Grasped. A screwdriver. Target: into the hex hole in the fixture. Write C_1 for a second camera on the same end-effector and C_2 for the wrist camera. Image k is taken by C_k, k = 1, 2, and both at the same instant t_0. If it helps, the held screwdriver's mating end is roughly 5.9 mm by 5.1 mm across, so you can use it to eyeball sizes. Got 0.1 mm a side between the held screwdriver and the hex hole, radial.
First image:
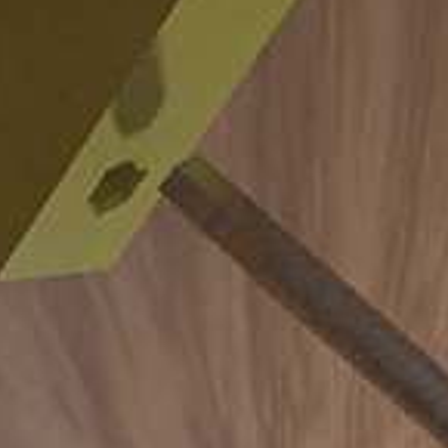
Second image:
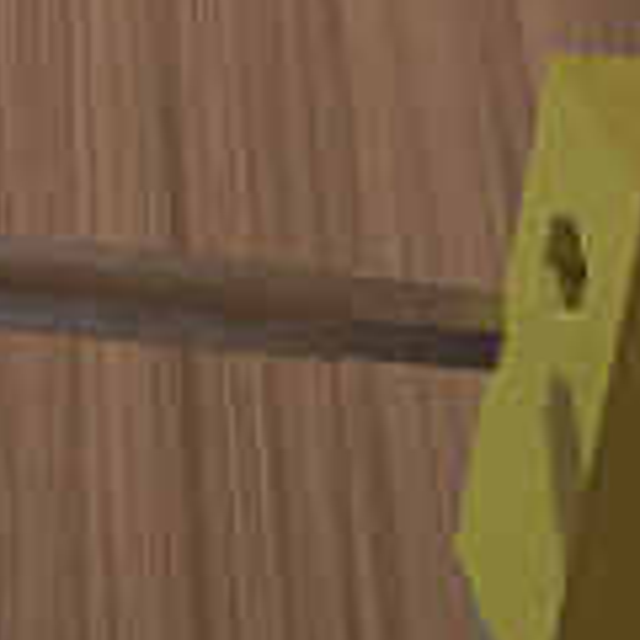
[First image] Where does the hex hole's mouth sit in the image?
[117, 186]

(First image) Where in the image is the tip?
[178, 175]

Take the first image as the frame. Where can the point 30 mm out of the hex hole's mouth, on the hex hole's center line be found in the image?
[378, 409]

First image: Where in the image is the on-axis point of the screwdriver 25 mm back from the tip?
[396, 366]

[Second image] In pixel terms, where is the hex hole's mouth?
[564, 268]

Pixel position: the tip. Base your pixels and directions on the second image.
[494, 329]

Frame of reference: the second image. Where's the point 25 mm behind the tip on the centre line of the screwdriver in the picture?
[108, 292]

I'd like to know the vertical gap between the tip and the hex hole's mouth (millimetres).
3.7 mm

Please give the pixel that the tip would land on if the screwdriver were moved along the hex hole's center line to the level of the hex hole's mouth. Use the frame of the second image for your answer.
[550, 332]

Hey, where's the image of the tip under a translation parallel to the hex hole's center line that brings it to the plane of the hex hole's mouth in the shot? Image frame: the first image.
[145, 146]

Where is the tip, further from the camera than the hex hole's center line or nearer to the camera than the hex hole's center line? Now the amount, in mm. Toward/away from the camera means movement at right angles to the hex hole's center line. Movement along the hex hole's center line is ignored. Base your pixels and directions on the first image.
nearer, 1.7 mm

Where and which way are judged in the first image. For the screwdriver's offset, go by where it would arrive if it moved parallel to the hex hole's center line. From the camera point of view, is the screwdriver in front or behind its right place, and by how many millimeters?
In front, 1.7 mm

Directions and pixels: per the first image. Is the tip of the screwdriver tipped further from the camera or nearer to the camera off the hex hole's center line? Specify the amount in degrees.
nearer, 3 deg

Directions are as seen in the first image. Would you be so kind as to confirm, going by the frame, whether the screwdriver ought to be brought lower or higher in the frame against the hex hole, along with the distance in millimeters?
Lower, 4.5 mm

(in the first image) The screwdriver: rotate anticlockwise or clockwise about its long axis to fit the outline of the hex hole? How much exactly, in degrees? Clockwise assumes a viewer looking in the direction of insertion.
0 deg
